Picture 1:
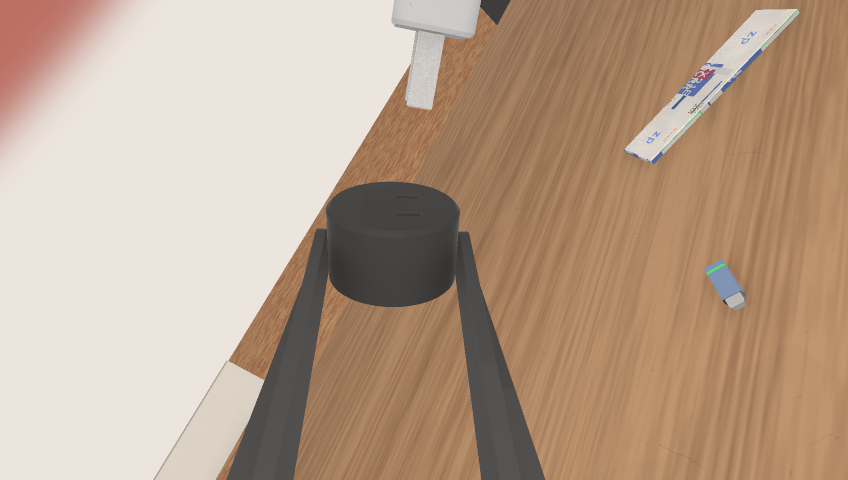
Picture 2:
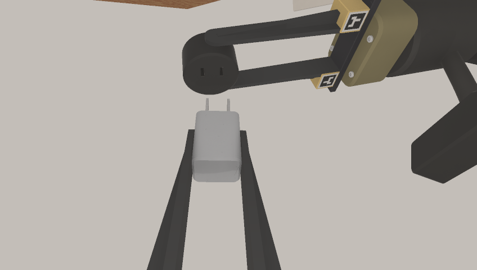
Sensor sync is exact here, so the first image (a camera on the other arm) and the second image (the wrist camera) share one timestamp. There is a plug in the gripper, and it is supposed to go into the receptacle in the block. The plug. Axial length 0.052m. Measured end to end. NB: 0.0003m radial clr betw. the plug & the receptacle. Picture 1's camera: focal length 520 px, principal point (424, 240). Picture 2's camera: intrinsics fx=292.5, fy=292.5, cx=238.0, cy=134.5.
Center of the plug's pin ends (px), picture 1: (417, 105)
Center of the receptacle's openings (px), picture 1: (407, 204)
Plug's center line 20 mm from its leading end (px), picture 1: (431, 23)
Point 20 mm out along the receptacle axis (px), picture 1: (410, 135)
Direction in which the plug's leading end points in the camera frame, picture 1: [-0.18, 0.93, 0.33]
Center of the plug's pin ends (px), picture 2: (217, 102)
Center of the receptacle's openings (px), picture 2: (212, 72)
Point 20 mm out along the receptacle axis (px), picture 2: (215, 94)
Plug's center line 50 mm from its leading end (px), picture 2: (216, 168)
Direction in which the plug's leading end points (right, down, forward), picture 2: [-0.04, -0.72, 0.69]
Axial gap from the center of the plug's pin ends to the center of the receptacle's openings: 28 mm
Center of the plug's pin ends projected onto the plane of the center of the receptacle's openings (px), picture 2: (213, 70)
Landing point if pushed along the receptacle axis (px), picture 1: (413, 206)

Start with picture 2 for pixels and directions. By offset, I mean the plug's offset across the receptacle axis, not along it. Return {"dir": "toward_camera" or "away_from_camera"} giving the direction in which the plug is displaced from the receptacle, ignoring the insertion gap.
{"dir": "toward_camera"}

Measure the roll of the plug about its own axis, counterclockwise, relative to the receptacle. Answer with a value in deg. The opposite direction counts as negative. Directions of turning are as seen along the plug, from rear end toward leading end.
0

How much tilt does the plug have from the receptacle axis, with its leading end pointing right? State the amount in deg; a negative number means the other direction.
+6

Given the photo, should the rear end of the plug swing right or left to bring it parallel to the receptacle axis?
Right

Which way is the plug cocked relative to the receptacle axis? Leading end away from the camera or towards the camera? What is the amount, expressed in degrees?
Away, 9°
